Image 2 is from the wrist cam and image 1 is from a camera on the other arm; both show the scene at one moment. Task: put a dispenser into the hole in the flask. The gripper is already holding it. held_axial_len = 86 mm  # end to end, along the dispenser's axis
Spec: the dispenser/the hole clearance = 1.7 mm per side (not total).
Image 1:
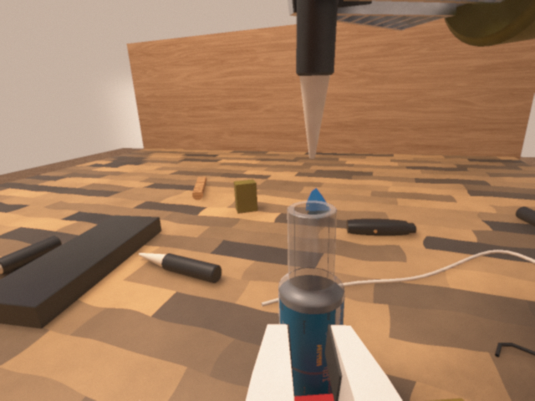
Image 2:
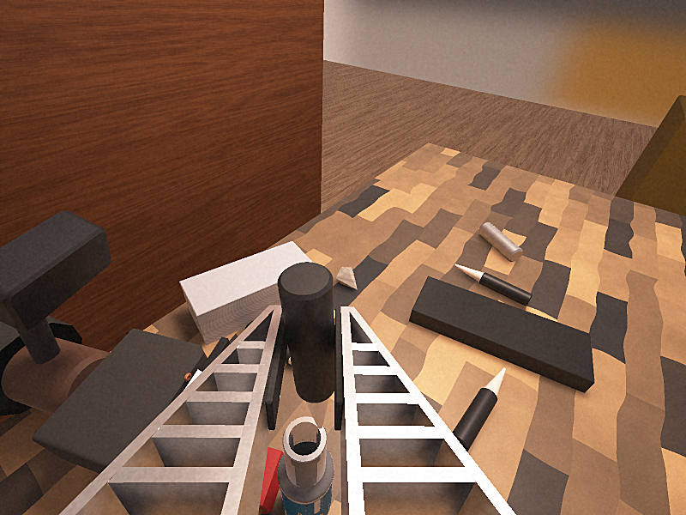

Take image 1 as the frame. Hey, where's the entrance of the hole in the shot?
[311, 208]
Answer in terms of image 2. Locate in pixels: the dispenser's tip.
[320, 425]
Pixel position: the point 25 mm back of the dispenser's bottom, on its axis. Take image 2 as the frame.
[317, 395]
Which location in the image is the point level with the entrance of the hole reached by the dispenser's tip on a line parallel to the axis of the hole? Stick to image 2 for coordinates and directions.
[319, 445]
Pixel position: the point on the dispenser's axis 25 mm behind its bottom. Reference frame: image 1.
[314, 96]
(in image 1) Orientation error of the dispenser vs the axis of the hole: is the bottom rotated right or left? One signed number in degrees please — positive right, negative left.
-1
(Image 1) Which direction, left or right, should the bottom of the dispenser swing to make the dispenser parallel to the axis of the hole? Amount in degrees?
1° right
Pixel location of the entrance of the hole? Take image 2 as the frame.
[304, 438]
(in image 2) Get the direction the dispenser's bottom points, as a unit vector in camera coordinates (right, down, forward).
[0.00, 0.77, 0.64]
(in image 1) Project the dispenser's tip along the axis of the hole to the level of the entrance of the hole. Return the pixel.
[311, 202]
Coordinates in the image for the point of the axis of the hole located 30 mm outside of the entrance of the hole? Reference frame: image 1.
[312, 137]
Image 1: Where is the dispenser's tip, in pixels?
[312, 158]
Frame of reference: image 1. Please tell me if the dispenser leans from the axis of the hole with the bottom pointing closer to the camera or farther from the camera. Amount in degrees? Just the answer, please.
3° farther
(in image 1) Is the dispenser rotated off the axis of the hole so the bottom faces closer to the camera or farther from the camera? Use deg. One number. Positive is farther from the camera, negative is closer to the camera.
3
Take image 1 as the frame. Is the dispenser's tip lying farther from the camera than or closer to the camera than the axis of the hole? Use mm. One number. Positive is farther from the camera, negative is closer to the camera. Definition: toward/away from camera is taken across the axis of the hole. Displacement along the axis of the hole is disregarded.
7.8
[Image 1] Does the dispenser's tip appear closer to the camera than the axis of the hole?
no
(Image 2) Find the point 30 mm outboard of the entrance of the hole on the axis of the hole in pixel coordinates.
[303, 406]
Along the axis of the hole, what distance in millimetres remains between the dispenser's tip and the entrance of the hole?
20.2 mm
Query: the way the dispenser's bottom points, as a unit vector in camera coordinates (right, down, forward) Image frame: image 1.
[0.02, 0.93, 0.37]
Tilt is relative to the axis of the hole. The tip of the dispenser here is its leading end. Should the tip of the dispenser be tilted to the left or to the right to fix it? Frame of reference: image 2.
The tip should be tilted to the left.
